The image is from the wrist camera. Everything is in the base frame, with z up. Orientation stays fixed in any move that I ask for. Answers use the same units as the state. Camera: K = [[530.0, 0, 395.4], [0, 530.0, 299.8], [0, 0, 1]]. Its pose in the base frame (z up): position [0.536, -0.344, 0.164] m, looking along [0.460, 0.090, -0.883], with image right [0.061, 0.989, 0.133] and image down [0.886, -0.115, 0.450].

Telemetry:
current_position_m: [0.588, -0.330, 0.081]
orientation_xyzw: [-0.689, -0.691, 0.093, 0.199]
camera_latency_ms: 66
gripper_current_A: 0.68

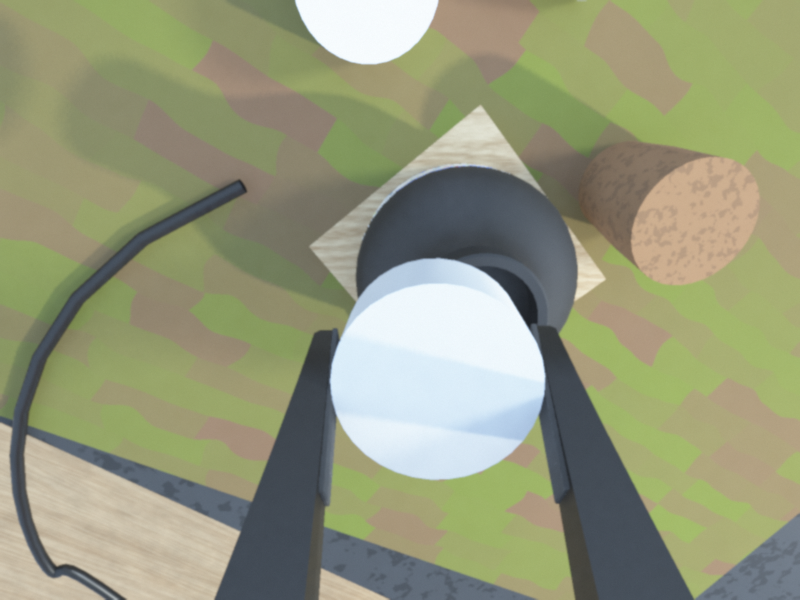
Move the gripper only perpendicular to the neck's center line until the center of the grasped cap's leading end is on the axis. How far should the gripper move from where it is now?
[-0.001, 0.011, 0.002]
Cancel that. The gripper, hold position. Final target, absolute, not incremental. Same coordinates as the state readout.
[0.588, -0.330, 0.081]
